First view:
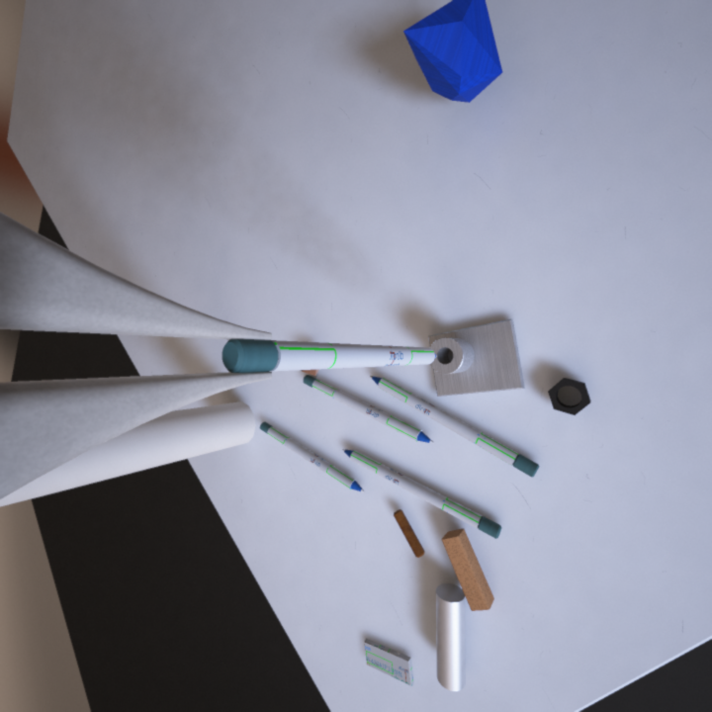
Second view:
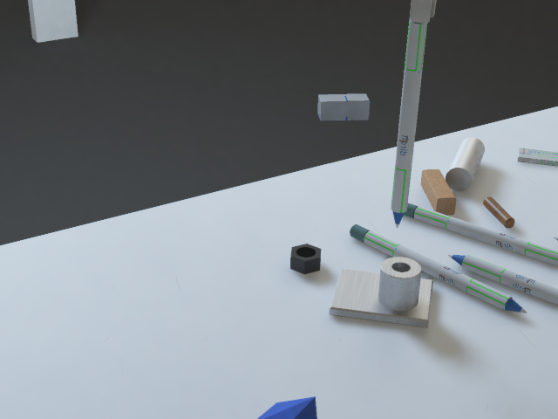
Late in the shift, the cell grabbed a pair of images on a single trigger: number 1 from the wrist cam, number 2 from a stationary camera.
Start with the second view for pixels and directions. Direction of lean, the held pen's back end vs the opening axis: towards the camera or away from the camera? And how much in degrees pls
Towards, 1°
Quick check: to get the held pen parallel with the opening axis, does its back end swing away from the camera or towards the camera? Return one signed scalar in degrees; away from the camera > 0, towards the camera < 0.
1
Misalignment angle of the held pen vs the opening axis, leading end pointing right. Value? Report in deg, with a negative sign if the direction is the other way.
-1
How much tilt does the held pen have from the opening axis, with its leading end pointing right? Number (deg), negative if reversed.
-1
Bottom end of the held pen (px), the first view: [436, 355]
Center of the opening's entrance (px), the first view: [445, 355]
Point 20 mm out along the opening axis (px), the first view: [432, 356]
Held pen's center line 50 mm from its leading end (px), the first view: [393, 355]
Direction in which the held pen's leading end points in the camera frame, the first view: [0.59, 0.00, 0.81]
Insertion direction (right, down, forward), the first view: [0.58, -0.01, 0.82]
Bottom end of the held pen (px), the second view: [397, 227]
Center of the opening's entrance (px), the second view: [401, 267]
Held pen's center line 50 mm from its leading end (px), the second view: [405, 149]
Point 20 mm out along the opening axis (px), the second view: [403, 238]
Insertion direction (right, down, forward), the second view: [-0.01, 0.88, 0.47]
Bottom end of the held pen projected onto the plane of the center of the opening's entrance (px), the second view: [393, 265]
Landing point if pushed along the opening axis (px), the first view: [451, 355]
